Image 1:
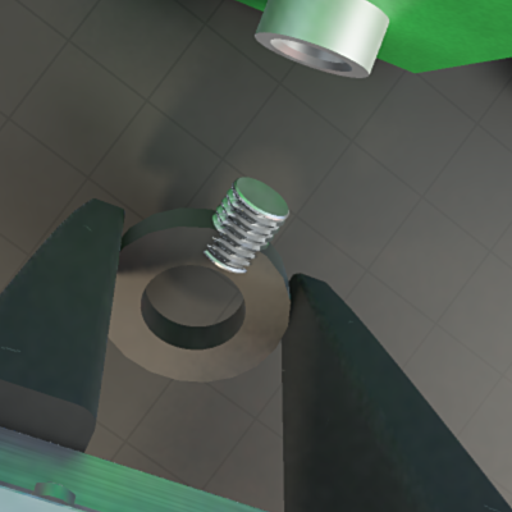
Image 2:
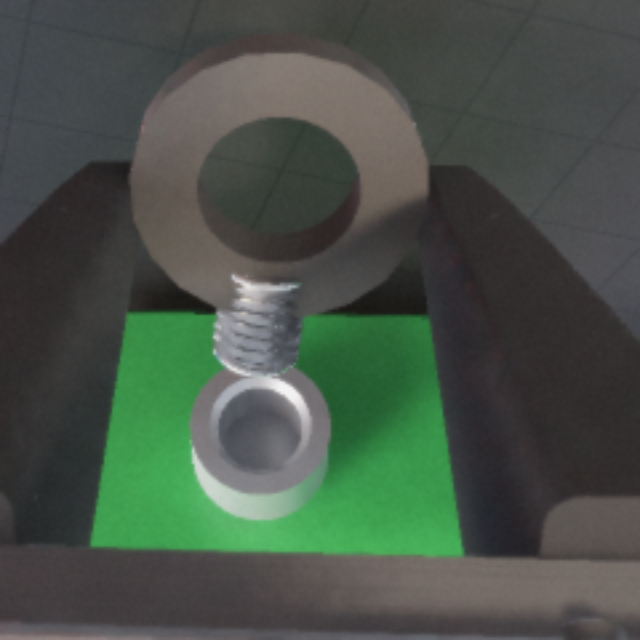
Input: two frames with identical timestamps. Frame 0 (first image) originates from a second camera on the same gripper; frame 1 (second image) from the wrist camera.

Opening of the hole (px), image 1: (311, 55)
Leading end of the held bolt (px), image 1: (262, 196)
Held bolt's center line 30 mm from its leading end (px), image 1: (171, 330)
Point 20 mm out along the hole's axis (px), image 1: (264, 178)
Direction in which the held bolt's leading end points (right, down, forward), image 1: [0.46, -0.77, -0.43]
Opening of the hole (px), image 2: (260, 424)
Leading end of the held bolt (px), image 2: (255, 351)
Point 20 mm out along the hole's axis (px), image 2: (258, 349)
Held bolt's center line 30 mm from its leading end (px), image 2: (287, 110)
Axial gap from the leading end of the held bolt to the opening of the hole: 22.7 mm
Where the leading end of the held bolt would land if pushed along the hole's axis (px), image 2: (257, 436)
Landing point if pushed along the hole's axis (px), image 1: (316, 55)
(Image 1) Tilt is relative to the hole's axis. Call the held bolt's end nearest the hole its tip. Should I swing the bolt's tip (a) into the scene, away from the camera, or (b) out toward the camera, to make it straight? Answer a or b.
a
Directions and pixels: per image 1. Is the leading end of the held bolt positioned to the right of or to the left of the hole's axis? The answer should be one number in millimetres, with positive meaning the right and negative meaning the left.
0.7
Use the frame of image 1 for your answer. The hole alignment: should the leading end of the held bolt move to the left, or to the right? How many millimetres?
Left, 0.7 mm
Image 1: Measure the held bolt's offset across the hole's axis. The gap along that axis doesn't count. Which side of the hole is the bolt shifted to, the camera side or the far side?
The camera side, 1.6 mm.
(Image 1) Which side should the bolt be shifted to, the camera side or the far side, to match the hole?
The far side, 1.6 mm.
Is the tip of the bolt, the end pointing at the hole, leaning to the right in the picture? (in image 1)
Yes
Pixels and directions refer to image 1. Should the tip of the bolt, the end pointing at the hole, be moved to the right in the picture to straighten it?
No
